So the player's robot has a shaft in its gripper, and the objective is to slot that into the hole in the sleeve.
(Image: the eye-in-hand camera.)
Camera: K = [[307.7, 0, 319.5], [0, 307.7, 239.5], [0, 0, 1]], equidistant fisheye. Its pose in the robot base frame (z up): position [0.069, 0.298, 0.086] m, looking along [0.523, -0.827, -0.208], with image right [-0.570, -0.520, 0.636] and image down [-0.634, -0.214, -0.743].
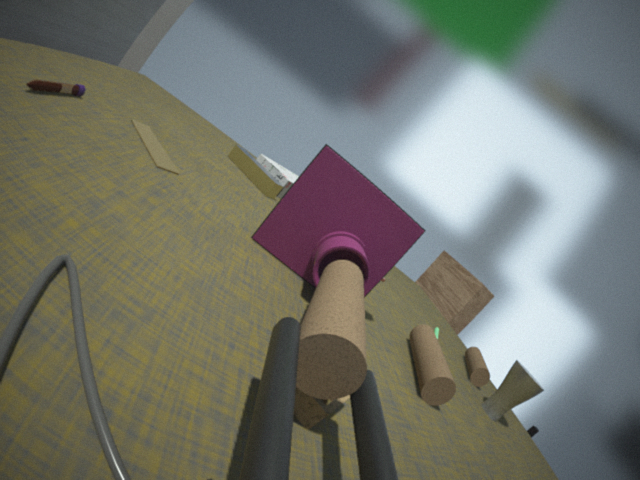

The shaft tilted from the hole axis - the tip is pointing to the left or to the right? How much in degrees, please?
right, 5°
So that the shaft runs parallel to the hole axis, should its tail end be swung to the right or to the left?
right
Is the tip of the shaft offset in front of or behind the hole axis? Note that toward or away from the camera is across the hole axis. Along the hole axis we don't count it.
behind
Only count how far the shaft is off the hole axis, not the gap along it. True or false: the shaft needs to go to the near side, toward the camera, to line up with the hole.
True
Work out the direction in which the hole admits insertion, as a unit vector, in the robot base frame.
[0.64, -0.76, 0.00]
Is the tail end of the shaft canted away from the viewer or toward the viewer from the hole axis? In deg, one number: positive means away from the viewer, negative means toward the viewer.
-5
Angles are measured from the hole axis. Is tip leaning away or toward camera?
away
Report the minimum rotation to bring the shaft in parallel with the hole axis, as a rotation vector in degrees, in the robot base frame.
[0, 0, 7]
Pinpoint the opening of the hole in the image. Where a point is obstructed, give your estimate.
[341, 273]
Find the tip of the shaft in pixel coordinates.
[342, 280]
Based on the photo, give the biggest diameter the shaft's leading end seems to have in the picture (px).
42 px
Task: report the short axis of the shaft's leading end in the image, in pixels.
40 px
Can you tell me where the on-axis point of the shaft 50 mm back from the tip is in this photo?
[337, 308]
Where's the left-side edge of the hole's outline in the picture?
[317, 276]
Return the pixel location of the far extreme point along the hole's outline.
[343, 295]
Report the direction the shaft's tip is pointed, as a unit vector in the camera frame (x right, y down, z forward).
[0.12, -0.17, 0.98]
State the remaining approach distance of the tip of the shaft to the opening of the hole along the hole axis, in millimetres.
7.5 mm
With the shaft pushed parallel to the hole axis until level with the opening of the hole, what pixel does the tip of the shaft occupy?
[341, 276]
